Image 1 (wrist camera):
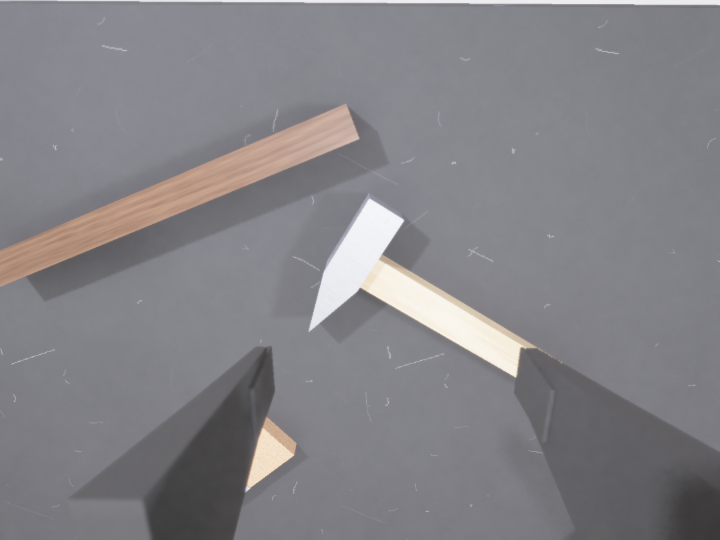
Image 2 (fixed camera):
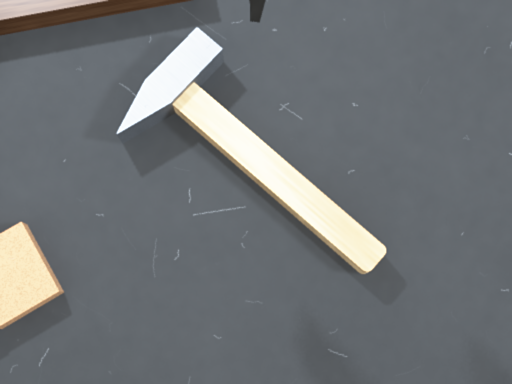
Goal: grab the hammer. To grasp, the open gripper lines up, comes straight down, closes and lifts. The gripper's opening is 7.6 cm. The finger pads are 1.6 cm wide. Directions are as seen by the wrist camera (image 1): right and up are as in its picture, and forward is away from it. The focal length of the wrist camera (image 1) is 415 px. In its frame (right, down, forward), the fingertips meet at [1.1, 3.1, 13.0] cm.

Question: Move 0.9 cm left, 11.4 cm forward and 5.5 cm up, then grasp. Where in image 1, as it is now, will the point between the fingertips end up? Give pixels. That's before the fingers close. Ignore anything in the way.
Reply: [363, 228]

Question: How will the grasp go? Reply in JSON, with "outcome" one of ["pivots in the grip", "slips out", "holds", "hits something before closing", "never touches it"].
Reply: {"outcome": "holds"}
